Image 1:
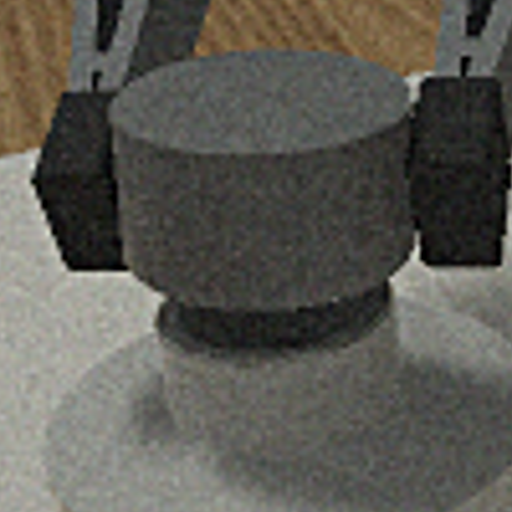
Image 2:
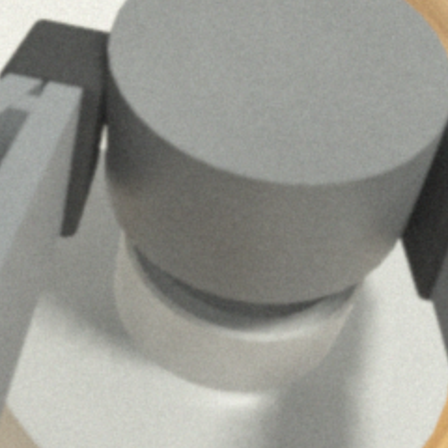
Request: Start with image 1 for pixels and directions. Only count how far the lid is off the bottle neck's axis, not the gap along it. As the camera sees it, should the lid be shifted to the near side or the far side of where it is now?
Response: the far side

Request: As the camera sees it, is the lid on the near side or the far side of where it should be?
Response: the near side

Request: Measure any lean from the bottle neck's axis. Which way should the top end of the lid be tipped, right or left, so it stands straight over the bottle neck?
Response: It should be tipped left.

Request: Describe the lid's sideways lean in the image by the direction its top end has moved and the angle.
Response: Right, 5°

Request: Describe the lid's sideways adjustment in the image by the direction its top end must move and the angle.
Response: Left, 5°
